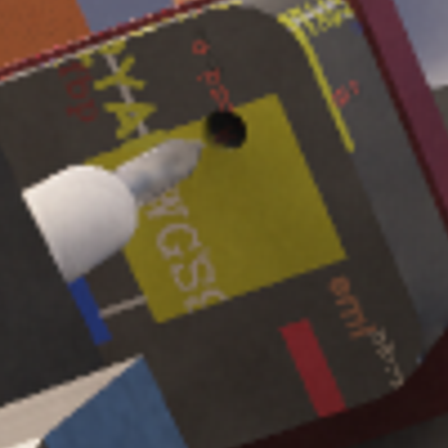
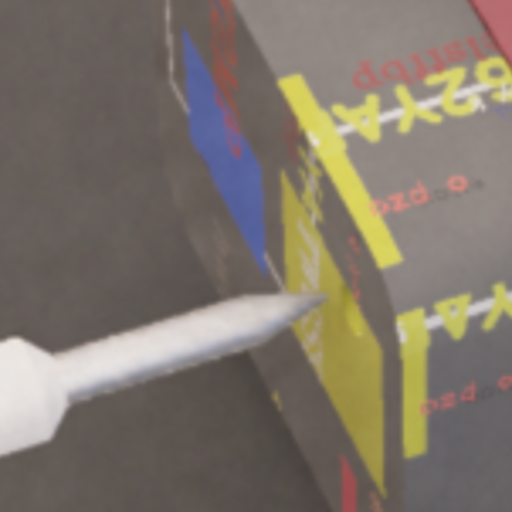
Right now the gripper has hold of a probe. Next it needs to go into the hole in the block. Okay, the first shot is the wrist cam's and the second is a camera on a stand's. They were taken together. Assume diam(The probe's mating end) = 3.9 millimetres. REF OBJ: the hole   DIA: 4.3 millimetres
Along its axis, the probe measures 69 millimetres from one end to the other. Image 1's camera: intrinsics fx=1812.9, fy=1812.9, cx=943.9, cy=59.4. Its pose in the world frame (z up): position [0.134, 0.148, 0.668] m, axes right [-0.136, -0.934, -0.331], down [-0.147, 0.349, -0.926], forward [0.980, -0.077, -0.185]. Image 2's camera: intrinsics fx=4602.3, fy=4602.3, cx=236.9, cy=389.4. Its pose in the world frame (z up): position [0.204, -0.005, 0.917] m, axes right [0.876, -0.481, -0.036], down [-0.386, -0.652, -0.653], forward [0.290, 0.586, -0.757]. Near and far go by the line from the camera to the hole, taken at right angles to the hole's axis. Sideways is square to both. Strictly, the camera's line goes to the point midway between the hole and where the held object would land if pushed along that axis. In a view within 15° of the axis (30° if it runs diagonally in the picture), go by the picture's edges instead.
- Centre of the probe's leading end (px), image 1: (200, 144)
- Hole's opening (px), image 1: (224, 130)
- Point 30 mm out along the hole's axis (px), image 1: (86, 215)
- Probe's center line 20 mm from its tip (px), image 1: (110, 199)
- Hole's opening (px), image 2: (351, 309)
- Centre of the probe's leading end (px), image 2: (326, 296)
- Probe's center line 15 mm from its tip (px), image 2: (144, 353)
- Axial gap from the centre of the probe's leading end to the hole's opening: 1.1 mm
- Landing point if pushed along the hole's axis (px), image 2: (339, 292)
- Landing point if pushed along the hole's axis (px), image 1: (204, 141)
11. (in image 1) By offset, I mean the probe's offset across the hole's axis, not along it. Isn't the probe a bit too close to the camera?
No
